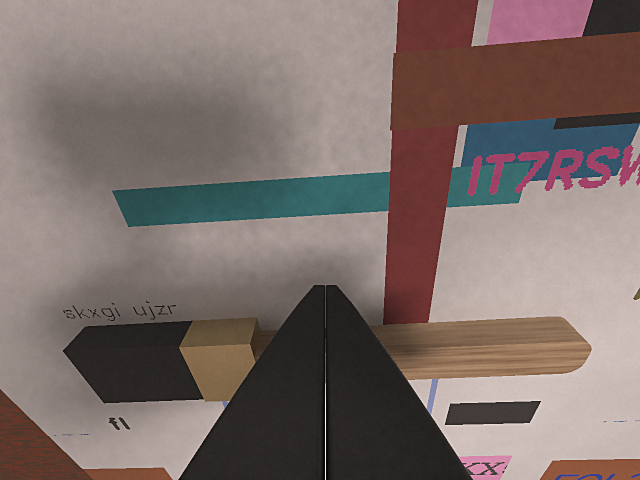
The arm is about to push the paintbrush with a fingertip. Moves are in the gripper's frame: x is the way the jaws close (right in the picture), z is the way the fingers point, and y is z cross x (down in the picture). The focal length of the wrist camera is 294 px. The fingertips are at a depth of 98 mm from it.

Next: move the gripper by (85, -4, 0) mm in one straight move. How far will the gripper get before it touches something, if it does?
All the way

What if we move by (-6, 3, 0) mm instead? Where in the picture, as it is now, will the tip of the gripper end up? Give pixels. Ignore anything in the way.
(307, 299)

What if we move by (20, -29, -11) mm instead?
(403, 234)

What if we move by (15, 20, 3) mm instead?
(364, 327)

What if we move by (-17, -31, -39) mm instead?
(222, 305)

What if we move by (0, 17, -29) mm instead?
(325, 411)
